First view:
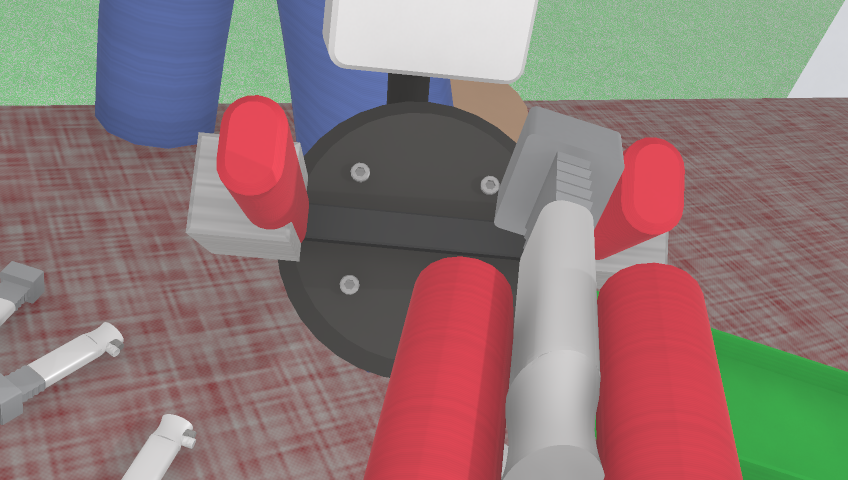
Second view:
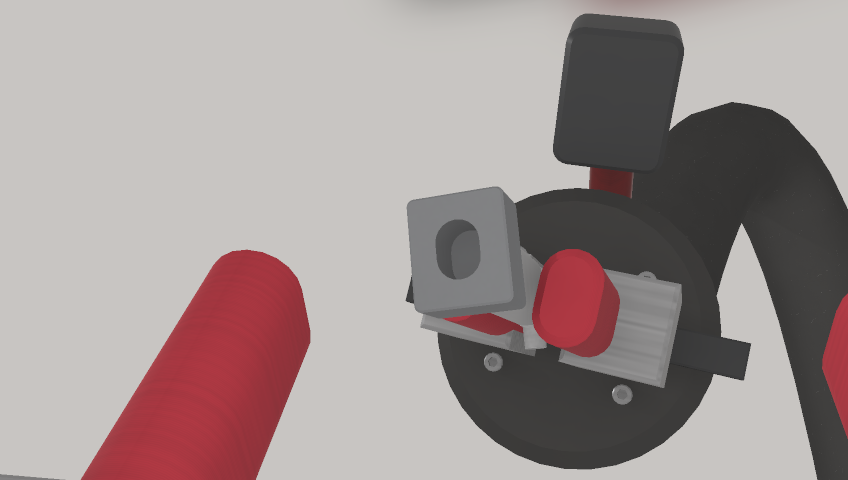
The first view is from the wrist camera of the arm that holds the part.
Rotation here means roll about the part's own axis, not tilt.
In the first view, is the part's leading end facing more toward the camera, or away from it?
Away
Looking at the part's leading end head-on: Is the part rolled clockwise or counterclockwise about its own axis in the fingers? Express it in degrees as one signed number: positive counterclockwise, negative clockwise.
19.2
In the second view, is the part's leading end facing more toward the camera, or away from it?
Toward
